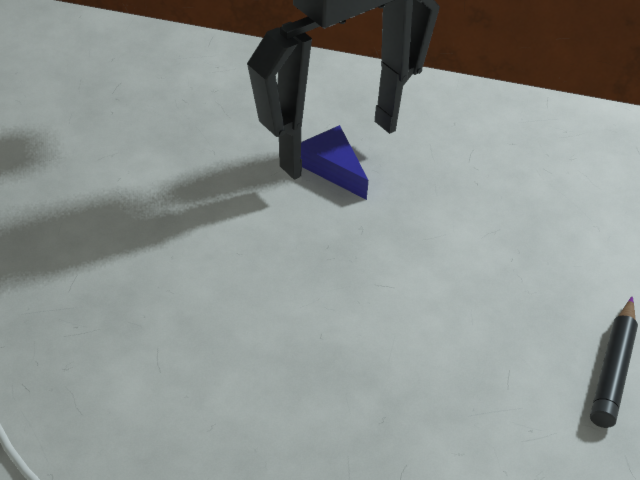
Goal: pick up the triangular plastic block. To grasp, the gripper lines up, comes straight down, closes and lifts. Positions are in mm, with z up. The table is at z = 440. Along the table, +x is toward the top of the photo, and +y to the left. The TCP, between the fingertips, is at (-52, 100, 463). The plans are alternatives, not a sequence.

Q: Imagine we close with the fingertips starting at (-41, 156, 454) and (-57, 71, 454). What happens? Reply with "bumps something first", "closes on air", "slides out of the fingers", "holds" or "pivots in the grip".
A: holds

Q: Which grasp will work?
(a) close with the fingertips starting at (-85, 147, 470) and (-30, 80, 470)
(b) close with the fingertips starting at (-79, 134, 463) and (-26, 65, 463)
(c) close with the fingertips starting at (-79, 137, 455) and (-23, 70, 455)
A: (c)

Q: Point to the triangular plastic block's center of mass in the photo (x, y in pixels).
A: (333, 159)

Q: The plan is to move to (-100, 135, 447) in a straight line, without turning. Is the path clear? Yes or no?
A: No

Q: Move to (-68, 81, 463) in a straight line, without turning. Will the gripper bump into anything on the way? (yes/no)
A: no

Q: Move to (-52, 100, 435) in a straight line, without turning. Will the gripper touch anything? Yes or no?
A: Yes

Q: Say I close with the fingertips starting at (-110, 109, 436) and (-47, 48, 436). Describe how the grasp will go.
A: A finger hits the table on the way in.
